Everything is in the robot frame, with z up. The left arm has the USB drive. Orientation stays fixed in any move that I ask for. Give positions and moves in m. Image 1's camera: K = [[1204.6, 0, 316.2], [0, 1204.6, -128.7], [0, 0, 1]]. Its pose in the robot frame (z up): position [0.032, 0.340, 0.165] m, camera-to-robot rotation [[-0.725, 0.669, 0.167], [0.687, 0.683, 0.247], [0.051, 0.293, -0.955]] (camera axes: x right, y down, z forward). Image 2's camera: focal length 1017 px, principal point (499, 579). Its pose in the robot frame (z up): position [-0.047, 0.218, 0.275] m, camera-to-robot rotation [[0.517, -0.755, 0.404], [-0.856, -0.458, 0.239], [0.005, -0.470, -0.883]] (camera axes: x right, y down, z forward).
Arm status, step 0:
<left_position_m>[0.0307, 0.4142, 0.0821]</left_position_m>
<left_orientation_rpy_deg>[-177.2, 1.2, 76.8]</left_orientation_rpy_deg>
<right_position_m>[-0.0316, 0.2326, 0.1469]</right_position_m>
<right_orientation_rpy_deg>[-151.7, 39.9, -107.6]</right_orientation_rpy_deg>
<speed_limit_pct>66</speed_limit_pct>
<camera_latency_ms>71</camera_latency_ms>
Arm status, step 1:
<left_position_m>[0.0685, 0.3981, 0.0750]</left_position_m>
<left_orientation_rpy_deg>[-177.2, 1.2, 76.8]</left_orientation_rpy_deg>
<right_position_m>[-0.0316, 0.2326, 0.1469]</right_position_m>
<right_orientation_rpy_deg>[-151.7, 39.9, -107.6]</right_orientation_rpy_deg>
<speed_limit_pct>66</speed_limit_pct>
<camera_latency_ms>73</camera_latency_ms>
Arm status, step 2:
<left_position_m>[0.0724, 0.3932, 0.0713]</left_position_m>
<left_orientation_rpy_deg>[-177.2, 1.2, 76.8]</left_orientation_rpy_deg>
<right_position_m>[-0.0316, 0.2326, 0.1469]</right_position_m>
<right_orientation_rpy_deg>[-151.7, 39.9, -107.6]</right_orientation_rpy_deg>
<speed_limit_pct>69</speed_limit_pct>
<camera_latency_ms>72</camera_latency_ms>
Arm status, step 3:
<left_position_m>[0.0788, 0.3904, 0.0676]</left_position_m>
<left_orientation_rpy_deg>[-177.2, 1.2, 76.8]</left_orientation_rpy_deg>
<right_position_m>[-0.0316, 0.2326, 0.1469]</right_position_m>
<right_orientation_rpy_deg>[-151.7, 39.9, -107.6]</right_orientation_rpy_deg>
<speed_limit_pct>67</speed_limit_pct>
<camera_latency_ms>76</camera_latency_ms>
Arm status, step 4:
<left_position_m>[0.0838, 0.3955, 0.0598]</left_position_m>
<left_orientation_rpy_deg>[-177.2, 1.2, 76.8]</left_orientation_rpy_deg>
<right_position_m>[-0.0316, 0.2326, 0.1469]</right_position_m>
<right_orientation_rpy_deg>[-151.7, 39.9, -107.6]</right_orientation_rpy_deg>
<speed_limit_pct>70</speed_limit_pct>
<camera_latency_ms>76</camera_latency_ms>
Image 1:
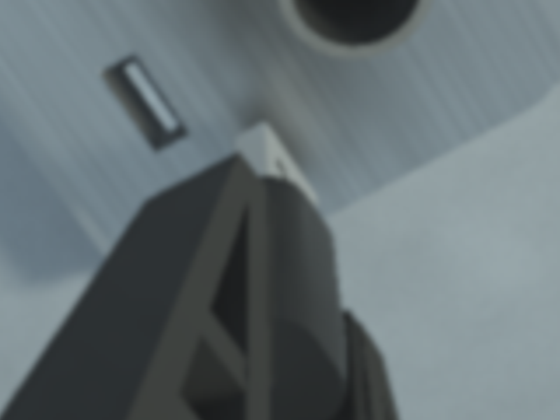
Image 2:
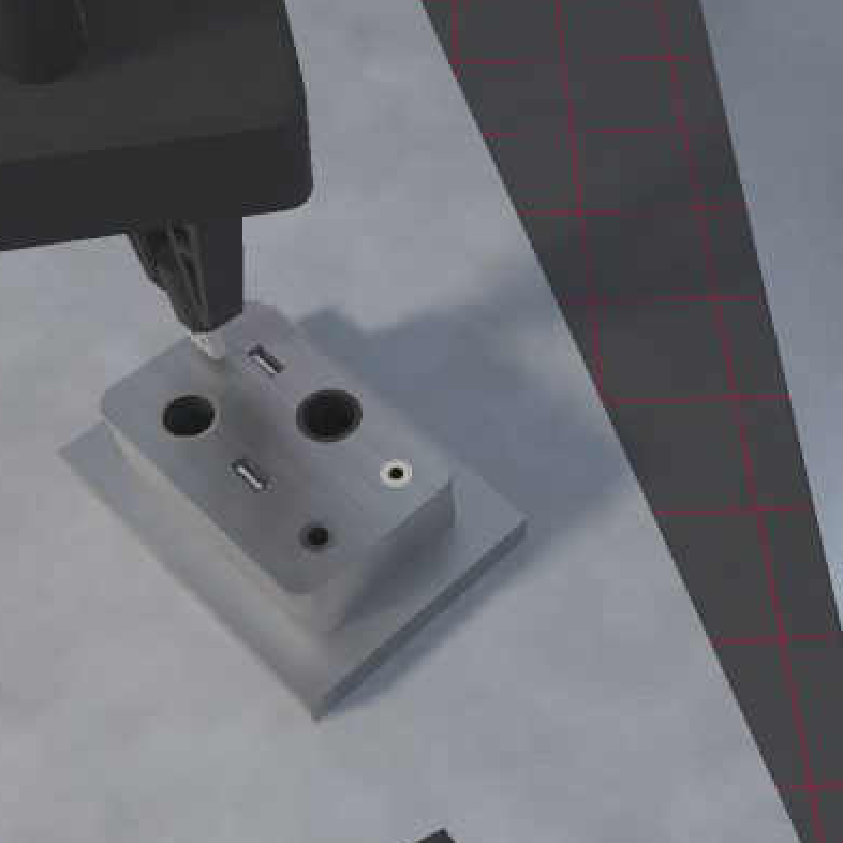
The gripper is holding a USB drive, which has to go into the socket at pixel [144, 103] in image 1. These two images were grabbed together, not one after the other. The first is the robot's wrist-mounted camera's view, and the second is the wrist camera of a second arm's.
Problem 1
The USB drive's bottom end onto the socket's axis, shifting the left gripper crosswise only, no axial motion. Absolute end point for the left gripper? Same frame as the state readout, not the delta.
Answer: [0.0899, 0.3799, 0.0598]
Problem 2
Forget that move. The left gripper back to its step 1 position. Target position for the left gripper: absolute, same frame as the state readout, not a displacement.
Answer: [0.0685, 0.3981, 0.0750]
